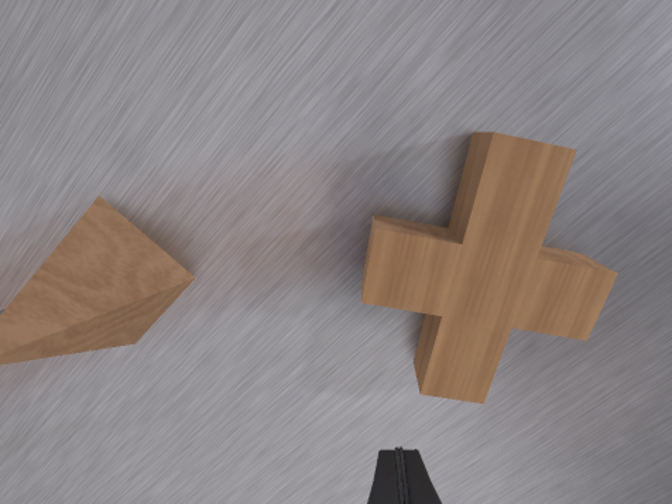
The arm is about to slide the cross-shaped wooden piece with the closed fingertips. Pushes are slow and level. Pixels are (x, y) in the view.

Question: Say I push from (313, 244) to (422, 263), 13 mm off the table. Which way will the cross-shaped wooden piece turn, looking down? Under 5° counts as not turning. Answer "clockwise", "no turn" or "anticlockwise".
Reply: no turn

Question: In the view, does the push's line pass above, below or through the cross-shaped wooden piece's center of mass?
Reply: Through it
